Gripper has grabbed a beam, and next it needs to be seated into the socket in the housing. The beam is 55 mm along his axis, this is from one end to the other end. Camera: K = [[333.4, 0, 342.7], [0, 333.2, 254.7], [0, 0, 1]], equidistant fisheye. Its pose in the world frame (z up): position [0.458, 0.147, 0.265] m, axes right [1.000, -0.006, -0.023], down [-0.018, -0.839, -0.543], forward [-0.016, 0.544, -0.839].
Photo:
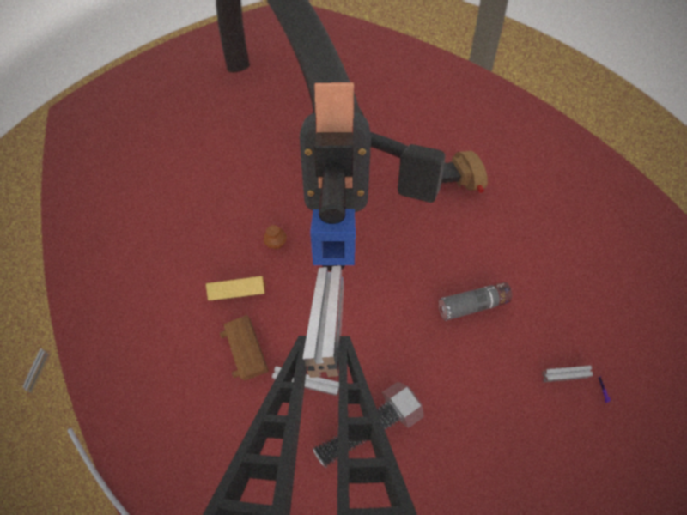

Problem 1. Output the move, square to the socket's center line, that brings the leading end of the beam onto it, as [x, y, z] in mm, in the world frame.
[0.1, -1.0, -3.8]

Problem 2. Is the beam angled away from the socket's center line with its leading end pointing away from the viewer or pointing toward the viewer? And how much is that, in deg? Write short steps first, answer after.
If it were straight, the beam would be seen about 45° from end-on
It's seen about 34° from end-on
Its back end leans 45 - 34 = 11° toward the viewer, so its leading end points away from the viewer
Answer: 11° away

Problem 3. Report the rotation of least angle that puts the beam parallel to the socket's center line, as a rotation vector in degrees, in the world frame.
[12, 0, 2]

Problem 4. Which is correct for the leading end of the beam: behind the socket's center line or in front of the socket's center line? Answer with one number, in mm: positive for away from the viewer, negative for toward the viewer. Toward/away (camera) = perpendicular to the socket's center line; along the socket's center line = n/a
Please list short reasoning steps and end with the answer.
Leading end at (331, 275), socket at (333, 249)
Gap along the axis ≈ 22.8 mm
Pushed straight in, it lands at (332, 244)
Its miss has a component of 5.7 px toward the viewer
Scale that way ≈ 1.47 px/mm
Offset = 5.7 / 1.47 = 3.9 mm
Answer: -3.9

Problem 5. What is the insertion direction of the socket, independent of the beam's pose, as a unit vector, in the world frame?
[0.00, 0.97, -0.26]

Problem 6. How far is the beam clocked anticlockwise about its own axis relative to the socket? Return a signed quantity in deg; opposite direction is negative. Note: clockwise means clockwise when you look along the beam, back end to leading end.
10

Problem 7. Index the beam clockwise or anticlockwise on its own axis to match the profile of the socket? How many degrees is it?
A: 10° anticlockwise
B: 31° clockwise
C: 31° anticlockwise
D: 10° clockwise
D

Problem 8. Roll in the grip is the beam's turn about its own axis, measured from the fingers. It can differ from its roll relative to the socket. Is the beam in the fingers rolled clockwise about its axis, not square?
No

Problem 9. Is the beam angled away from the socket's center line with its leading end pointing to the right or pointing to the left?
Right

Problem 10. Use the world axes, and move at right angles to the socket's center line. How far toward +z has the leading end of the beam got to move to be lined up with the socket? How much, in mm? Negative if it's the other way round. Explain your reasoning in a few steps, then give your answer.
Move to the right ≈ 0.3 mm, along [1.00, -0.02, -0.07]
Move away from the viewer ≈ 3.9 mm, along [-0.07, -0.26, -0.96]
z: 0.3 × -0.07 + 3.9 × -0.96 = -3.8 mm
Answer: -3.8

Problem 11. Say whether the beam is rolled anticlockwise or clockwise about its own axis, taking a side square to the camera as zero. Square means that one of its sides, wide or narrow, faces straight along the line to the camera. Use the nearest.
Anticlockwise

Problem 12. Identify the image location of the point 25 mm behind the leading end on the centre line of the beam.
(327, 310)

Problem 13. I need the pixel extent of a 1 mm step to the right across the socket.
1.9

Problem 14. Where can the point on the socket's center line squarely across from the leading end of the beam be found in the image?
(332, 281)
